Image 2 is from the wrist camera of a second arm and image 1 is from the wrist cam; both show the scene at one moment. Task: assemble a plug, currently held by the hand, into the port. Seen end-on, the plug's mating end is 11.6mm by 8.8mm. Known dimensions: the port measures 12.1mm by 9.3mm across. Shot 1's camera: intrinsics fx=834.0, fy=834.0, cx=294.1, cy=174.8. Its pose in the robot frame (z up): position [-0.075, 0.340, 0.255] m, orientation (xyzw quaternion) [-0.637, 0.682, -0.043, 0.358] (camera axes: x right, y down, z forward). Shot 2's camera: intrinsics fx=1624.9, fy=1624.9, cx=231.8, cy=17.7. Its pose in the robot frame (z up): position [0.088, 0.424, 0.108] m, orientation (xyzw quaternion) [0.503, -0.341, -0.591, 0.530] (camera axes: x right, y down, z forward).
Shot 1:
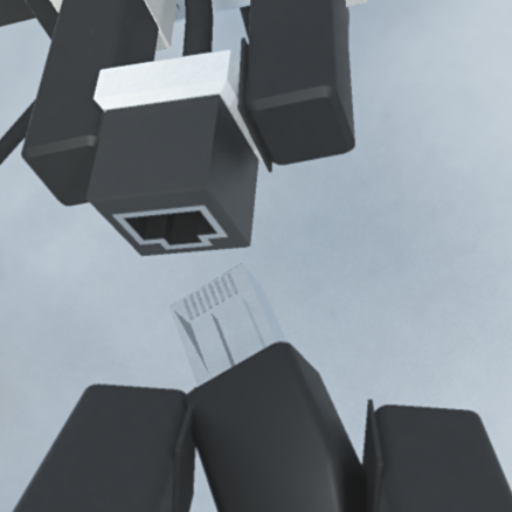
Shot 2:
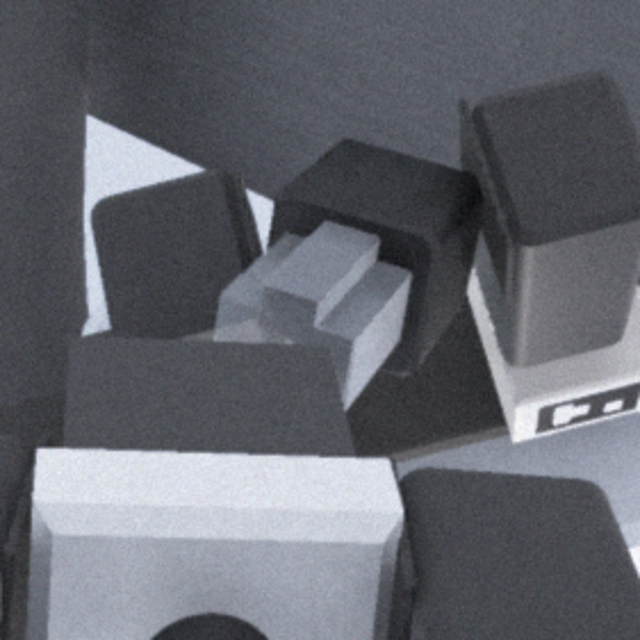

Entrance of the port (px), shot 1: (170, 225)
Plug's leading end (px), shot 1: (215, 293)
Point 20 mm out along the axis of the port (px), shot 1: (150, 357)
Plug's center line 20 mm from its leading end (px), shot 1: (265, 418)
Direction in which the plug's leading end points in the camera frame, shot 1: [-0.37, -0.69, 0.62]
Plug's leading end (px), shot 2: (280, 353)
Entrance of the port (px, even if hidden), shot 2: (191, 447)
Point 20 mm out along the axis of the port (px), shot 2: (181, 317)
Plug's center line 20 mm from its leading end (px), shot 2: (361, 265)
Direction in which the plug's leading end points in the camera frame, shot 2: [-0.39, 0.21, -0.90]
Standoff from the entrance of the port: 1.02 cm
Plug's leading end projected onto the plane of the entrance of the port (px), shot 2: (294, 423)
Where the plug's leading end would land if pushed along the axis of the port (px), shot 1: (223, 228)
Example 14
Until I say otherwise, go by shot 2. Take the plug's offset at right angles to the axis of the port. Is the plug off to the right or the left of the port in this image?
The right
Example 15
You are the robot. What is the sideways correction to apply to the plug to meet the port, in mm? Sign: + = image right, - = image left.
-7.6 mm
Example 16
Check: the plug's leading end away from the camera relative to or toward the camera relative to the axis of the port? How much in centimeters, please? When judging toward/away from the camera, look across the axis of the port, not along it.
0.08 cm toward
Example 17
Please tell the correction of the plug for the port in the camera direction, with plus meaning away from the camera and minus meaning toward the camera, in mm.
+0.8 mm
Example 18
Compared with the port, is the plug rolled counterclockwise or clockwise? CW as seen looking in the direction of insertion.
Counterclockwise
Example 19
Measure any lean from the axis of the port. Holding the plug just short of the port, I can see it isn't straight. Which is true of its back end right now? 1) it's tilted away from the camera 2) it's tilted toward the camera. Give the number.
1
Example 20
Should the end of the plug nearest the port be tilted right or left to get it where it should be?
right
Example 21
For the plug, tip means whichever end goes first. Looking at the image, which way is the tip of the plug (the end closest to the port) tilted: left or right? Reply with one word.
left
